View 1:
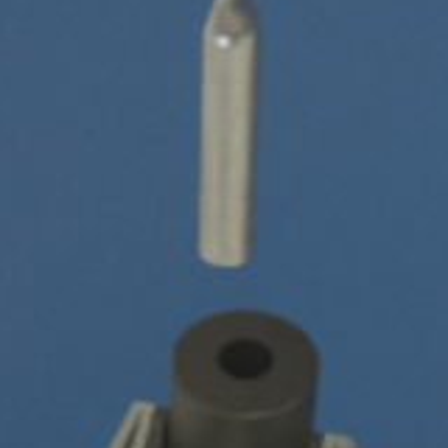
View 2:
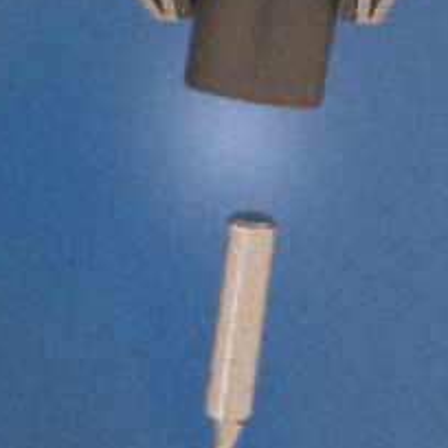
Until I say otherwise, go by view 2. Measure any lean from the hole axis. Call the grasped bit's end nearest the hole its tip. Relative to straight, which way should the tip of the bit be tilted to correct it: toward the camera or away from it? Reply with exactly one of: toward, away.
away

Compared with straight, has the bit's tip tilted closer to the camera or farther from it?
Closer to the camera.

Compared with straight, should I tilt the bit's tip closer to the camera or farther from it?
Farther from the camera.

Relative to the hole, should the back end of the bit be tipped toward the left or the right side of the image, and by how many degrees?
Toward the left side, 2 degrees

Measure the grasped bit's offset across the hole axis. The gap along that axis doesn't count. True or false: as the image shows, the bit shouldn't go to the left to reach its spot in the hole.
False

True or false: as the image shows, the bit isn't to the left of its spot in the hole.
True

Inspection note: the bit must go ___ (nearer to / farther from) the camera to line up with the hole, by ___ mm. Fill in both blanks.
Farther from, 0.9 mm
